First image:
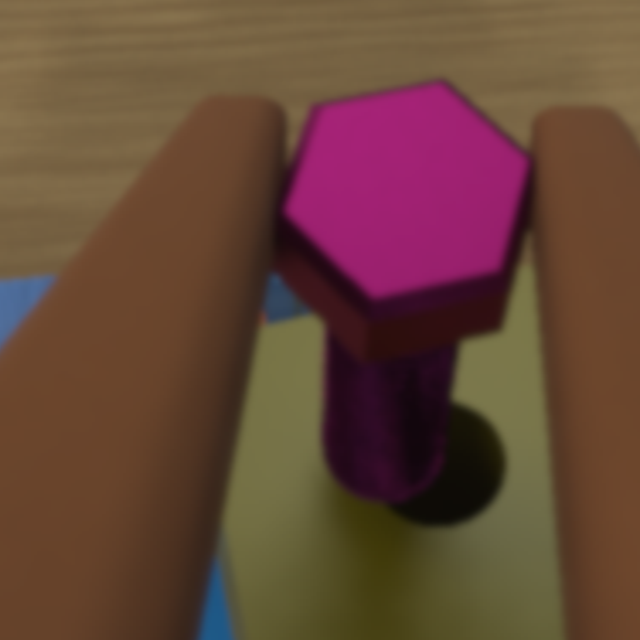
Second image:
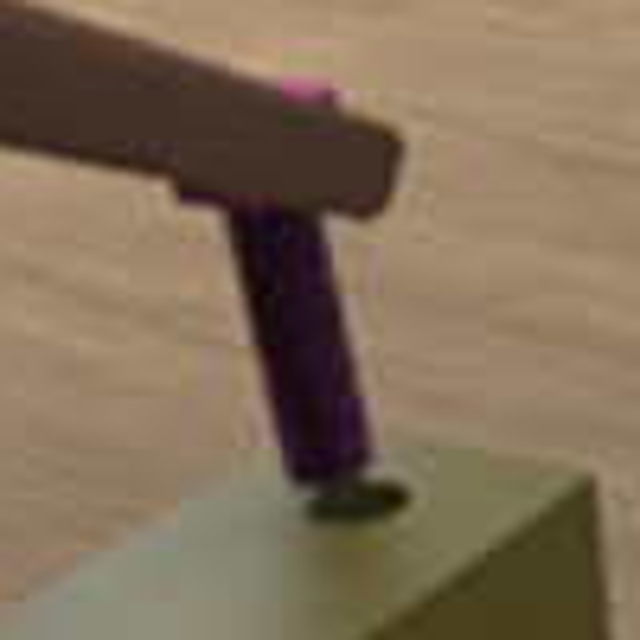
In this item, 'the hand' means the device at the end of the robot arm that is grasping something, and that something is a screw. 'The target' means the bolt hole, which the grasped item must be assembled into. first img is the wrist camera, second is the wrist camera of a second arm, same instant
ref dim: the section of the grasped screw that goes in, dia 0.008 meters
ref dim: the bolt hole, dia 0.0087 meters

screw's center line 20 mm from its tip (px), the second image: (279, 247)
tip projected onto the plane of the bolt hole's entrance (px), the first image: (382, 459)
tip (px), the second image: (330, 467)

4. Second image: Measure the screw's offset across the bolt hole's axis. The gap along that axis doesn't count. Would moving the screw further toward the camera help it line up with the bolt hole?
Yes

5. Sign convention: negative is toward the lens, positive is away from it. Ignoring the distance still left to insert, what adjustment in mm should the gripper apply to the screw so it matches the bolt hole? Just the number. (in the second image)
-3.1
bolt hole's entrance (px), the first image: (438, 462)

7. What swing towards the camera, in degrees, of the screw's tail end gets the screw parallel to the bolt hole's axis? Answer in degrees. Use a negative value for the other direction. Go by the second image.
-5

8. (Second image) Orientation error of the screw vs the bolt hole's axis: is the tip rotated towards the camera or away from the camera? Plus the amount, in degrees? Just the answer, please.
away, 5°
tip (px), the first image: (382, 442)
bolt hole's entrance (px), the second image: (357, 502)

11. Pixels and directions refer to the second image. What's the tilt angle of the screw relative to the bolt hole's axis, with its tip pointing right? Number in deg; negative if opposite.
4

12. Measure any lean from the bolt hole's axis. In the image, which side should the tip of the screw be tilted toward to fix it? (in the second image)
Left
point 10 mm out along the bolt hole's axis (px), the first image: (442, 377)
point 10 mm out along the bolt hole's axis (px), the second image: (341, 388)

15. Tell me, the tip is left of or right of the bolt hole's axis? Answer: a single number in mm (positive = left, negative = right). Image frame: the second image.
1.8

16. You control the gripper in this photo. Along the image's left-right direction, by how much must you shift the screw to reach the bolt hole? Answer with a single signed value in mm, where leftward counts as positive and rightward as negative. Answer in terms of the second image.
-1.8 mm
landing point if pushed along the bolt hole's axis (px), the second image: (334, 490)
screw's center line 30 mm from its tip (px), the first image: (406, 203)
